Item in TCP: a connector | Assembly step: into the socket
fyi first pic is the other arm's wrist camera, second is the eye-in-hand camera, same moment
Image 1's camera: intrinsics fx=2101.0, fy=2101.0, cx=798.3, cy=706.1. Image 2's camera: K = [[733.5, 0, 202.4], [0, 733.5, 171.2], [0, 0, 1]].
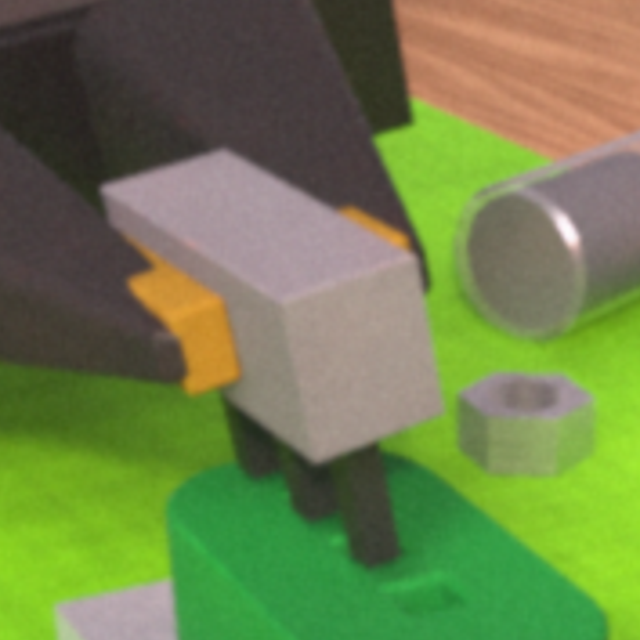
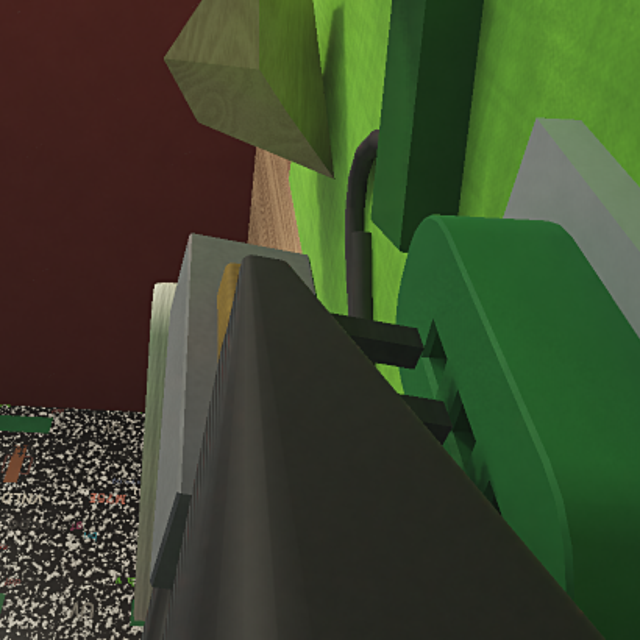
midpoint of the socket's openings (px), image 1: (374, 544)
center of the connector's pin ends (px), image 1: (316, 510)
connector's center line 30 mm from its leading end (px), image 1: (251, 221)
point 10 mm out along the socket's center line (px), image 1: (370, 451)
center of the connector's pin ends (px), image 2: (441, 425)
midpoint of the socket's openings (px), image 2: (459, 435)
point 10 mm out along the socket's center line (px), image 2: (373, 431)
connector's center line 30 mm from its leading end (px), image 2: (175, 380)
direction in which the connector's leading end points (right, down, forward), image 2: [0.98, 0.19, 0.09]
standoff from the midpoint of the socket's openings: 3.7 mm
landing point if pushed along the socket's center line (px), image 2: (475, 426)
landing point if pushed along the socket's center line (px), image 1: (318, 544)
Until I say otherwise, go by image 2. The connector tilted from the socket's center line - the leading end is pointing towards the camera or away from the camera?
away
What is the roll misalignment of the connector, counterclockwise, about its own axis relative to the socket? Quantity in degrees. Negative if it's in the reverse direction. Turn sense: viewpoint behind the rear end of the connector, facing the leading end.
3
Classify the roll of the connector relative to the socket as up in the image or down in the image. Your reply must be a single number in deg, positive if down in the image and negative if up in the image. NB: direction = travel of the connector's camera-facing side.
-3
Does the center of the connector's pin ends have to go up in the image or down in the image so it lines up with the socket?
down
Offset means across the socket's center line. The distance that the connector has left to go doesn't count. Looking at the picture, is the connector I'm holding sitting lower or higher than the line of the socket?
higher
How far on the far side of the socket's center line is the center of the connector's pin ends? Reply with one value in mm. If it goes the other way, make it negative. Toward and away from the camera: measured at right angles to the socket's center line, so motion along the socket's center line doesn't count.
-5.3
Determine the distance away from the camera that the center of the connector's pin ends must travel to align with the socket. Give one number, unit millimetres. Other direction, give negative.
5.3
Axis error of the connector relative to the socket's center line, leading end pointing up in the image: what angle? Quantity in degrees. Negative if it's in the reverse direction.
-6
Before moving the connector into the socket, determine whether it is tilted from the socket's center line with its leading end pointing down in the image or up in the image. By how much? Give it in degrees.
down, 6°
